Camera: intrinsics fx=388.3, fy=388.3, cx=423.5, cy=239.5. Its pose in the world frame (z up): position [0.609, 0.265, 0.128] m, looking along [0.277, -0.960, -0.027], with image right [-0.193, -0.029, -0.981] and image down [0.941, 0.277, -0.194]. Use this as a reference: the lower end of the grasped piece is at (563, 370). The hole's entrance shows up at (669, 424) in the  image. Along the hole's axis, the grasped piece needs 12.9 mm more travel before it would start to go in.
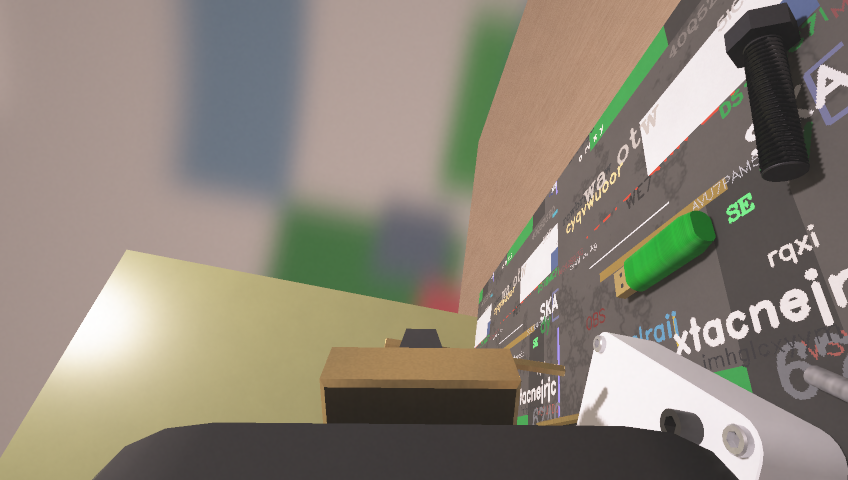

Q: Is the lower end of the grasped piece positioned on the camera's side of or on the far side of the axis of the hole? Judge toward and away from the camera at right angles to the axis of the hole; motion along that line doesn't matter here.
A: far side

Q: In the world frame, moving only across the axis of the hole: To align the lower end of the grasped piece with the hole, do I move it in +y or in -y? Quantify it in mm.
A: 37.6 mm +y

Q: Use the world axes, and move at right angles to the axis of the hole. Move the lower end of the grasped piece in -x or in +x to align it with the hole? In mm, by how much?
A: 12.7 mm -x

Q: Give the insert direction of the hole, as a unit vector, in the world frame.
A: [0.00, 0.00, -1.00]

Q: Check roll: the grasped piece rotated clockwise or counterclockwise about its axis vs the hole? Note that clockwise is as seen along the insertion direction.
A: clockwise

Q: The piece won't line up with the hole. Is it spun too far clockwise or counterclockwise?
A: It's spun 14° too far clockwise.

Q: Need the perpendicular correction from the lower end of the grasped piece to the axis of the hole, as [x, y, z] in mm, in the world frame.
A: [-12.7, 37.6, 0.0]

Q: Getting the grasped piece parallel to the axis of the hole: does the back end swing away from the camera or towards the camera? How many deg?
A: 1° towards

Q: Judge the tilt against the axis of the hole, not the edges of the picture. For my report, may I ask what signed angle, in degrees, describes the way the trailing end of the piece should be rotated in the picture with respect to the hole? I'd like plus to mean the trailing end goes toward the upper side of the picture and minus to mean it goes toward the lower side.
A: +2°

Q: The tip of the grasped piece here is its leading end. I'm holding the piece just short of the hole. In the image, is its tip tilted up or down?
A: Up

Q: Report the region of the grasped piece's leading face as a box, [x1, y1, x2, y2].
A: [561, 365, 565, 376]

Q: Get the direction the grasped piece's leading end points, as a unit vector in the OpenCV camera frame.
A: [0.99, 0.16, 0.03]

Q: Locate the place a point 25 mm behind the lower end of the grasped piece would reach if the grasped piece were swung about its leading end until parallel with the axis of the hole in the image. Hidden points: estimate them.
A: (496, 358)

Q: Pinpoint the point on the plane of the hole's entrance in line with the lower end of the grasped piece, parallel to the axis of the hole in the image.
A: (597, 377)
